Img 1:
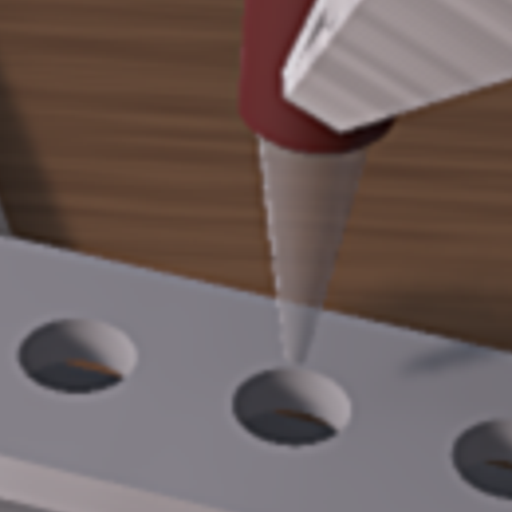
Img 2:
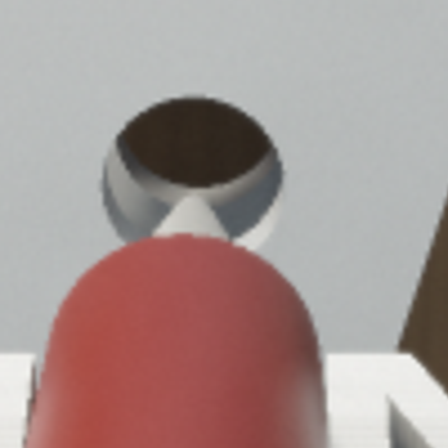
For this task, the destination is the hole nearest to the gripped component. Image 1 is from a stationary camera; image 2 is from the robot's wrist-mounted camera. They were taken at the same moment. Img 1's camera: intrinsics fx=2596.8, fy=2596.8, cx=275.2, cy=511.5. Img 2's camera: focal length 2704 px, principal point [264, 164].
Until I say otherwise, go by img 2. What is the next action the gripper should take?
It's lined up and straight, so push it straight in.
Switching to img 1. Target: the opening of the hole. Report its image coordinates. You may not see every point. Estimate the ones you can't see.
[291, 406]
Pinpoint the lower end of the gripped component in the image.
[295, 357]
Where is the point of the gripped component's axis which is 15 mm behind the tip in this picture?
[306, 235]
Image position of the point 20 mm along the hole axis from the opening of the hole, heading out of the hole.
[304, 248]
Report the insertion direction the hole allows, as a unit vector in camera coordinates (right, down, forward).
[-0.06, 0.73, 0.68]
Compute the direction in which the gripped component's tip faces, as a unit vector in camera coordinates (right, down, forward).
[-0.06, 0.73, 0.68]
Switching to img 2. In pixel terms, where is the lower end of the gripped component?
[193, 212]
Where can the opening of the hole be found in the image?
[193, 185]
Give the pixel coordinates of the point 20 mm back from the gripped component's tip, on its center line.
[187, 309]
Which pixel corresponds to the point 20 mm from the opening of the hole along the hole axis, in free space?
[185, 275]
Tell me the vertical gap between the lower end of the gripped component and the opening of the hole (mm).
6
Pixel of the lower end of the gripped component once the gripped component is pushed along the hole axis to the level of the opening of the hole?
[195, 185]
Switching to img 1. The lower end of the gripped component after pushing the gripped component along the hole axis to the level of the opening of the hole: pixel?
[291, 405]
